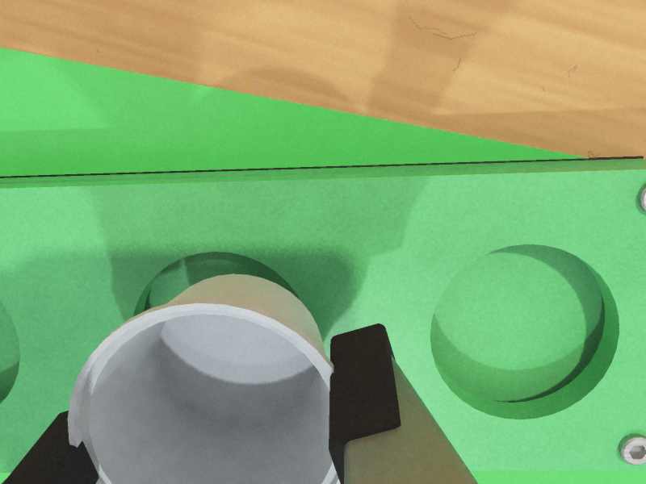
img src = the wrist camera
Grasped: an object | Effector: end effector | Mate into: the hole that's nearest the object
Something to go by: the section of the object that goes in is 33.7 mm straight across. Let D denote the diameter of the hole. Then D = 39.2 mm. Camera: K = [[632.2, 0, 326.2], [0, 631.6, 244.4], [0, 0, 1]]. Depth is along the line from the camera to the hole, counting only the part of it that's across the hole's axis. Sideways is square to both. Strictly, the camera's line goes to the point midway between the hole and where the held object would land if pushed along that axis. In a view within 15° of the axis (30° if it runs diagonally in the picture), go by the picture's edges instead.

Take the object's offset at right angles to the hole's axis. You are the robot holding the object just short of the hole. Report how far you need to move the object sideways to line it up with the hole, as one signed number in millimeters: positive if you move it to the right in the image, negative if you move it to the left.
-4.7 mm

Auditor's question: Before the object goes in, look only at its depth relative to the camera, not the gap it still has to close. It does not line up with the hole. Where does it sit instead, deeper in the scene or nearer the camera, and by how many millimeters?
Nearer the camera, 3.6 mm

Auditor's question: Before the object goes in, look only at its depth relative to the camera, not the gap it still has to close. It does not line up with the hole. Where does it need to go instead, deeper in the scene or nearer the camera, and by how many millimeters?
Deeper in the scene, 3.6 mm

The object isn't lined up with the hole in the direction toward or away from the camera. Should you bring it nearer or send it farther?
Farther

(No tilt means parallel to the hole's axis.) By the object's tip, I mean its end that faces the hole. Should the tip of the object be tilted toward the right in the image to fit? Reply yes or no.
yes

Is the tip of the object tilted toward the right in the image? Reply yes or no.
no
